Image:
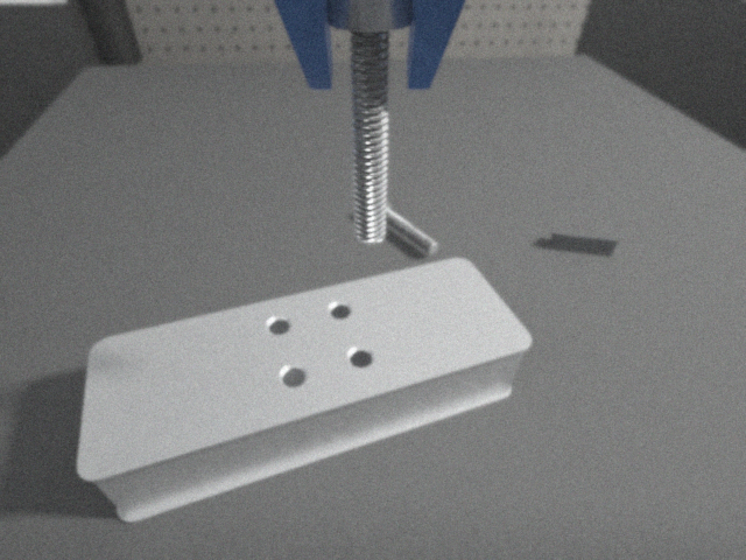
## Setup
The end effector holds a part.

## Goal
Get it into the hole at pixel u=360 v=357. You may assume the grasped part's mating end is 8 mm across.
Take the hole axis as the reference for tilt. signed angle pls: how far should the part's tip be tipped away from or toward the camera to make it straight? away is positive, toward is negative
+2°
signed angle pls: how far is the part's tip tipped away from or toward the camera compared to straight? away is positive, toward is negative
-2°
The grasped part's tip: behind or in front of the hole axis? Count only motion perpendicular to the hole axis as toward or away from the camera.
in front
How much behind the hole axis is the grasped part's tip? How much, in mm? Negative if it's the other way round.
-13.0
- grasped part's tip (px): (369, 235)
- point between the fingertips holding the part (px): (369, 78)
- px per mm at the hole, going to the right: 2.7
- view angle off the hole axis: 38°
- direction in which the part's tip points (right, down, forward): [0.00, 0.75, 0.66]
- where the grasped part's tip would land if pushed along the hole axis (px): (365, 386)
